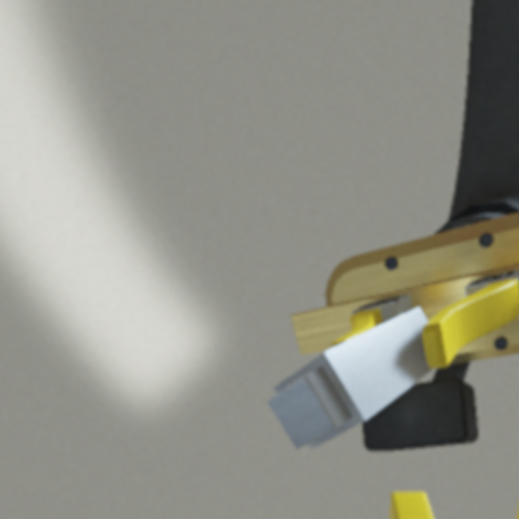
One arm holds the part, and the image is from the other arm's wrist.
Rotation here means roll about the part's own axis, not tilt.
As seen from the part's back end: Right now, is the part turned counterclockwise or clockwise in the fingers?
Clockwise
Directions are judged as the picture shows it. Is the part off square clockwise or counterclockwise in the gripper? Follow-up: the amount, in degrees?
Counterclockwise, 21 degrees
